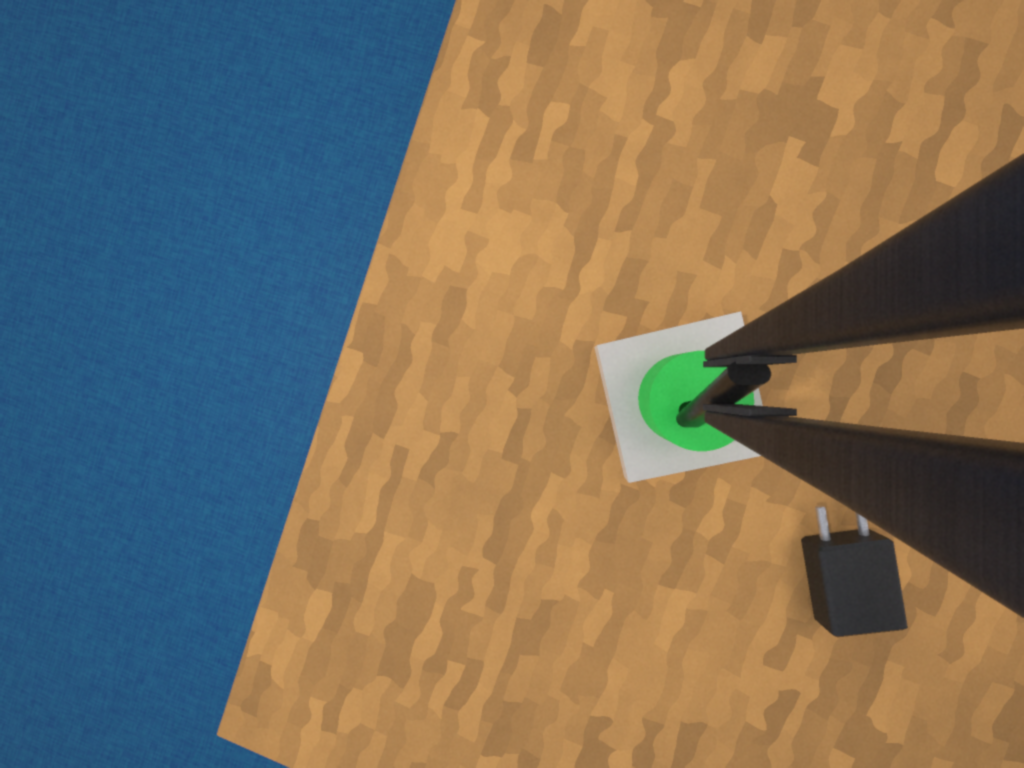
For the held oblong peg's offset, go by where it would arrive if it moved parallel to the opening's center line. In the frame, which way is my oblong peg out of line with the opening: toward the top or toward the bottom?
bottom

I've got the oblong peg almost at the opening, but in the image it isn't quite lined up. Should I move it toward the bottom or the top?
top

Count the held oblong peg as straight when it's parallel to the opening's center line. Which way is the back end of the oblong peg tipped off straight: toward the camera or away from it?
The back end is tipped toward the camera.

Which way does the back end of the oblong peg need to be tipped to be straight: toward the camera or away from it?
The back end needs to be tipped away from the camera.

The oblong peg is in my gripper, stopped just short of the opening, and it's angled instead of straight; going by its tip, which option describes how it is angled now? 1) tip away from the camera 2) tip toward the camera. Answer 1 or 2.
1

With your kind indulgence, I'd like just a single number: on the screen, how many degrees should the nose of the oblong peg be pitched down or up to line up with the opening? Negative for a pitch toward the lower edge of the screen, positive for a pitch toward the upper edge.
+16°

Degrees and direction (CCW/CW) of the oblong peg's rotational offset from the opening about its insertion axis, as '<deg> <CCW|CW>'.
13 CW

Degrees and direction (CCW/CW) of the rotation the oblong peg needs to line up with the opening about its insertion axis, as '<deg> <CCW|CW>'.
13 CCW

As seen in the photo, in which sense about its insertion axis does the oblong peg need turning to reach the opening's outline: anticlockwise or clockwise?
anticlockwise
